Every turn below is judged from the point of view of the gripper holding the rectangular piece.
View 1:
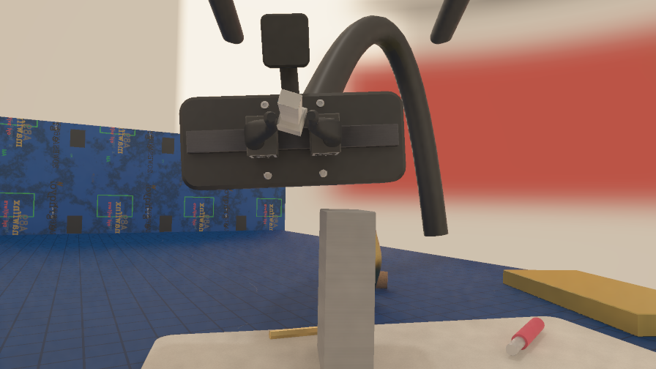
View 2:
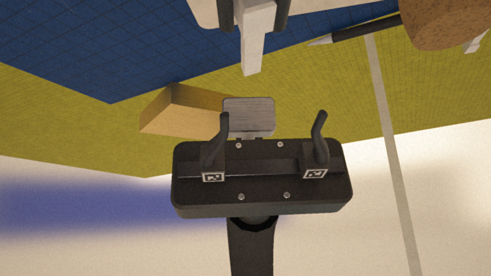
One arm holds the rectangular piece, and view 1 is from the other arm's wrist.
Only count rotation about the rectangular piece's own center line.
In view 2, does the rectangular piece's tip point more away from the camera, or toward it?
Away

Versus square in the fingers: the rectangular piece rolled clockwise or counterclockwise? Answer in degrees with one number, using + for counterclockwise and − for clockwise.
18
